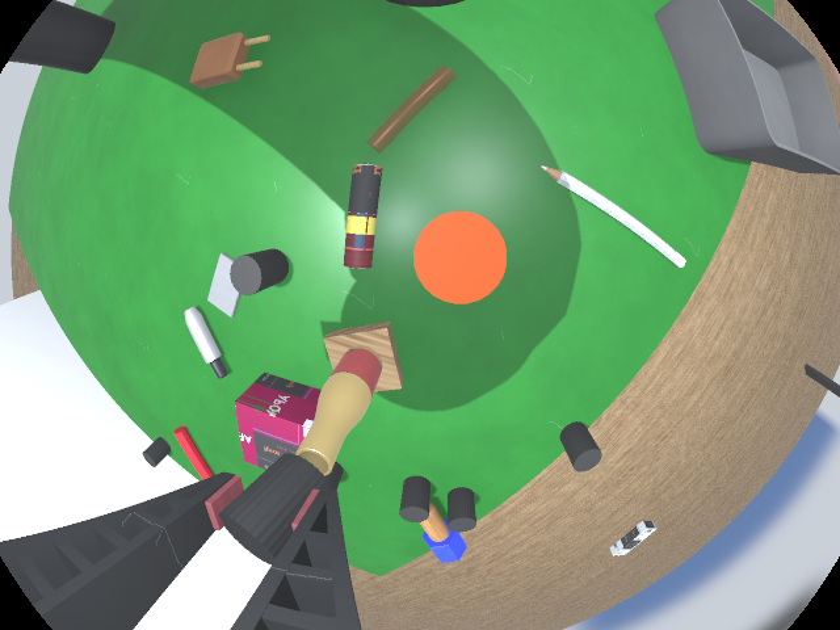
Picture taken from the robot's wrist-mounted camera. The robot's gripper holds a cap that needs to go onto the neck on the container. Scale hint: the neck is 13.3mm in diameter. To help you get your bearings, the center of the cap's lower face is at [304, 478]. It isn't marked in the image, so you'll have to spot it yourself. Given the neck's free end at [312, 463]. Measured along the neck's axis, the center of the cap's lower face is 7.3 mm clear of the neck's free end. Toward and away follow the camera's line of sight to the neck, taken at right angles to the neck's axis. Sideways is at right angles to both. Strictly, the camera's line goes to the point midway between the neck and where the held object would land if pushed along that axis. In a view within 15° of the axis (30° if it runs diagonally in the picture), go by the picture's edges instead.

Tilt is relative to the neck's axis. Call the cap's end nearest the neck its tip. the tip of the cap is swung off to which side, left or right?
right
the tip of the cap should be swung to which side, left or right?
left
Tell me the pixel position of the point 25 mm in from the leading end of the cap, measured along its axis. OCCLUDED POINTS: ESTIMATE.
[255, 531]
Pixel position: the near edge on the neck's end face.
[318, 452]
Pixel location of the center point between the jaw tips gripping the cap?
[278, 495]
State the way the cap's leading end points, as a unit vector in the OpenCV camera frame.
[0.31, -0.26, 0.92]
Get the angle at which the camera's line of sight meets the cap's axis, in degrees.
61.0°
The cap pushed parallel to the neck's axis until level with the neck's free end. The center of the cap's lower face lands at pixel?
[312, 462]
